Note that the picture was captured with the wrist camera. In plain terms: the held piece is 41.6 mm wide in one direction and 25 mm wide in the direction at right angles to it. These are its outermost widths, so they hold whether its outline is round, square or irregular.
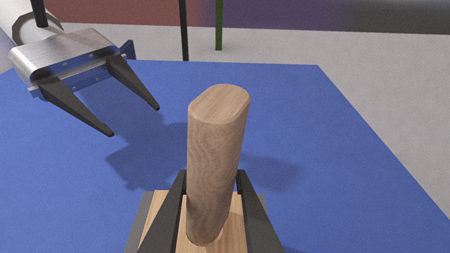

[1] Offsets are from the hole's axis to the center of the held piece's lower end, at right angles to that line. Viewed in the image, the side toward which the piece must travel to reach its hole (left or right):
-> Left
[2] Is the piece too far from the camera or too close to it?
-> Too close to the camera, by 8 mm.
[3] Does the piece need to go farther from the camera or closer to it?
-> Farther from the camera, by 8 mm.
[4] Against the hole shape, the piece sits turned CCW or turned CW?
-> CW
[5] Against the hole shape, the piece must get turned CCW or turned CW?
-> CCW
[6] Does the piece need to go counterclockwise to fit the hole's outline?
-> Yes
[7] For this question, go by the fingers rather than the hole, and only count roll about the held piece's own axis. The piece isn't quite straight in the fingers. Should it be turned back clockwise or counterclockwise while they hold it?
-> It should be turned back counterclockwise, 26 degrees.
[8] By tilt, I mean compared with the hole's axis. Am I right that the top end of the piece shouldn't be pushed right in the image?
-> Yes
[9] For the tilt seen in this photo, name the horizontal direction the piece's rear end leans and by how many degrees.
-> Right, 4°
